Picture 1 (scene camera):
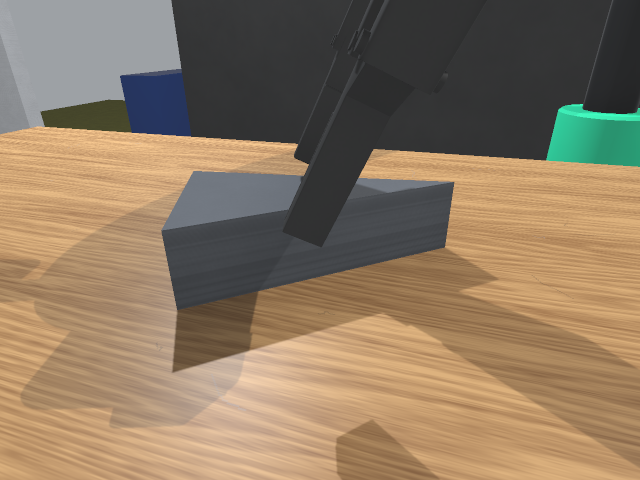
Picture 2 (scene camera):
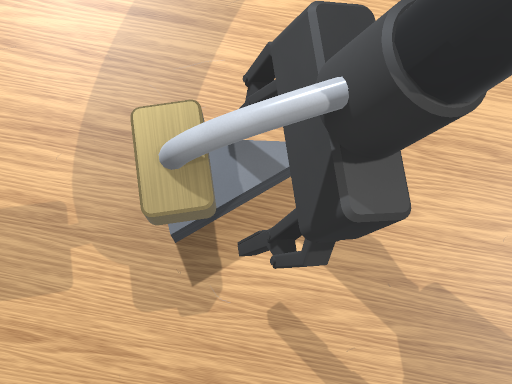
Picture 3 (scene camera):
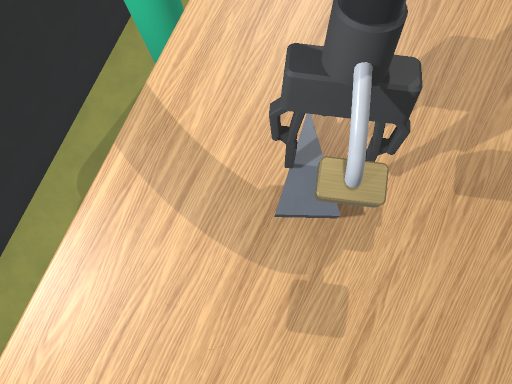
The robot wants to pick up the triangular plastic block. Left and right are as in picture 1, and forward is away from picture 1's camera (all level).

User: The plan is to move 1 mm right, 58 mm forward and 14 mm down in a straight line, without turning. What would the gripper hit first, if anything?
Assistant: The triangular plastic block
